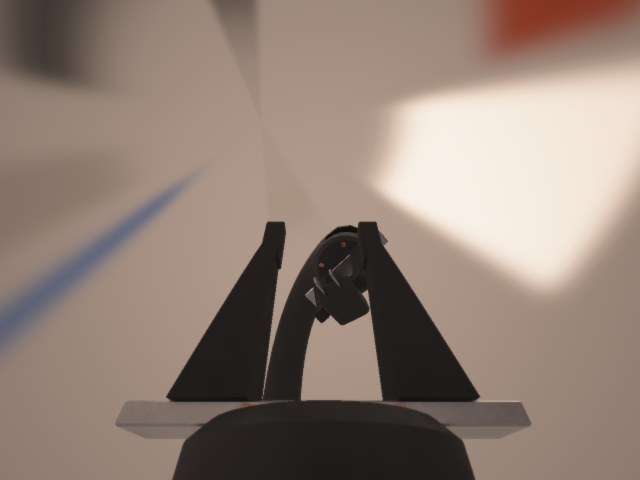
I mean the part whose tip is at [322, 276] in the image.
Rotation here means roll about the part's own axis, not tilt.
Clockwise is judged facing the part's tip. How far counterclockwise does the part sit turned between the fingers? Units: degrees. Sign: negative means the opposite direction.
-7
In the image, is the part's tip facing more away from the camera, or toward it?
Toward
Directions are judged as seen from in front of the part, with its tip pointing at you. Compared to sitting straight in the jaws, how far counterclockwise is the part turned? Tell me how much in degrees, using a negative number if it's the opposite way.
-7
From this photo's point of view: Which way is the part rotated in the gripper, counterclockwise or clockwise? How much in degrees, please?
Clockwise, 7 degrees
